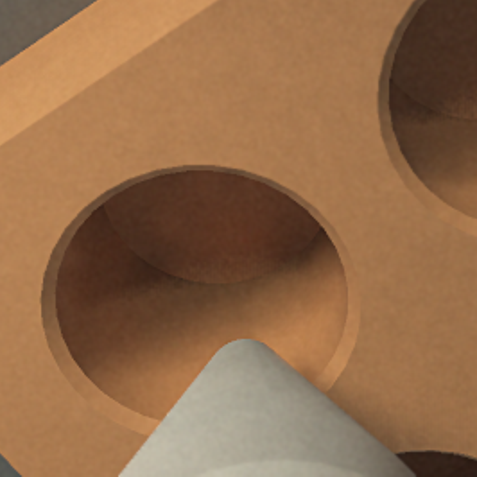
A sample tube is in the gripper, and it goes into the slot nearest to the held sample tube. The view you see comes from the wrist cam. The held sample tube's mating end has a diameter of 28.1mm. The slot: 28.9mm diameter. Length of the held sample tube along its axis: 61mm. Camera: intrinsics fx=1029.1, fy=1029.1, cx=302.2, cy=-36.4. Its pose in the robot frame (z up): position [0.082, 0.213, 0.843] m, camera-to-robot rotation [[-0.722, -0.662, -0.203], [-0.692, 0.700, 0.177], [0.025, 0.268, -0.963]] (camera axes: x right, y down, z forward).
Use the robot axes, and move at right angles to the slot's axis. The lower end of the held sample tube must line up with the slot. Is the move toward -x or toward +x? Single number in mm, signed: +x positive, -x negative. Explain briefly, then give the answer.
Move to the right ≈ -4.7 mm, along [-0.78, -0.62, 0.00]
Move away from the viewer ≈ -6.2 mm, along [-0.62, 0.78, 0.00]
x: -4.7 × -0.78 + -6.2 × -0.62 = 7.5 mm
Answer: 7.5
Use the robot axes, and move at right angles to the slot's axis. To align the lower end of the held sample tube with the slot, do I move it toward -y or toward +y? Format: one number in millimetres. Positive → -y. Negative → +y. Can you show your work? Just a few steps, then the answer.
Move to the right ≈ -4.7 mm, along [-0.78, -0.62, 0.00]
Move away from the viewer ≈ -6.2 mm, along [-0.62, 0.78, 0.00]
y: -4.7 × -0.62 + -6.2 × 0.78 = -1.9 mm
Answer: 1.9
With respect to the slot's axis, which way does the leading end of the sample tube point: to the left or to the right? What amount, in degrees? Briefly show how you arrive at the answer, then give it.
Leading end at (244, 370)
10 mm back along its center line: (250, 439)
If it were straight, that would be at (241, 442)
The difference has a component of 8.6 px to the right
At about 11.16 px/mm, that's 8.6 / 11.16 = 0.8 mm
Its back end leans asin(0.8 / 10) = 5° that way, so its leading end points to the left
Answer: left, 5°
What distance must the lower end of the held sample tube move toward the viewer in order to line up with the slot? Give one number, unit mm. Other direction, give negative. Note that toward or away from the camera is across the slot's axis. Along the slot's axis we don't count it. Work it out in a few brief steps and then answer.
Leading end at (244, 370), slot at (201, 310)
Gap along the axis ≈ 0.5 mm
Pushed straight in, it lands at (244, 367)
Its miss has a component of 54.4 px away from the viewer
Scale that way ≈ 8.8 px/mm
Offset = 54.4 / 8.8 = 6.2 mm
Answer: 6.2
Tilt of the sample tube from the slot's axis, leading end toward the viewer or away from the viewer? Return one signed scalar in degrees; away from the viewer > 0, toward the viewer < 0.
2
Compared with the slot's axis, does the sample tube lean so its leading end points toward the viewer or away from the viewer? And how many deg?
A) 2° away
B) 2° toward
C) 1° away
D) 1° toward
A
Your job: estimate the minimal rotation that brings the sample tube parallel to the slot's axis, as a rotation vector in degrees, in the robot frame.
[-5, 2, 0]
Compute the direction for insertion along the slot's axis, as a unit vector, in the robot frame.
[0.00, 0.00, -1.00]
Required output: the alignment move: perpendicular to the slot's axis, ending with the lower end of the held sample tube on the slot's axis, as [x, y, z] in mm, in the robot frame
[7.5, -1.9, 0.0]
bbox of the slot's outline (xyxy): [52, 176, 348, 434]
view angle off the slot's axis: 34°
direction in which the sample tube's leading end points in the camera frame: [-0.10, -0.23, 0.97]
